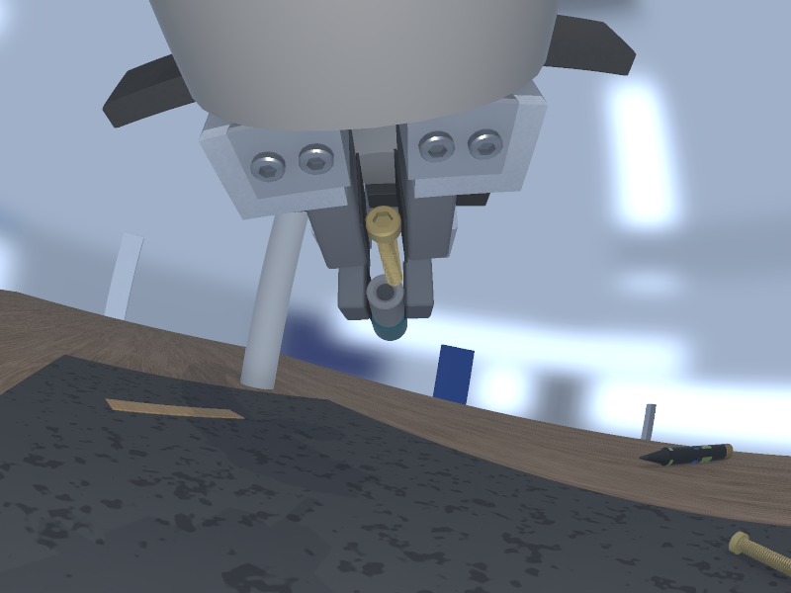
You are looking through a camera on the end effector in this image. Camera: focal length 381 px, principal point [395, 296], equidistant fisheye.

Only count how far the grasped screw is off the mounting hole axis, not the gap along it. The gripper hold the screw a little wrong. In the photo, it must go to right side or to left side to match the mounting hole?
Left side
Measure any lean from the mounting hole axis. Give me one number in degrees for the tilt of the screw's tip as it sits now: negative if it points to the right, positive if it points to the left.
-2°
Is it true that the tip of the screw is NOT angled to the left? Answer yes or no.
yes
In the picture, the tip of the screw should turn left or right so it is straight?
left
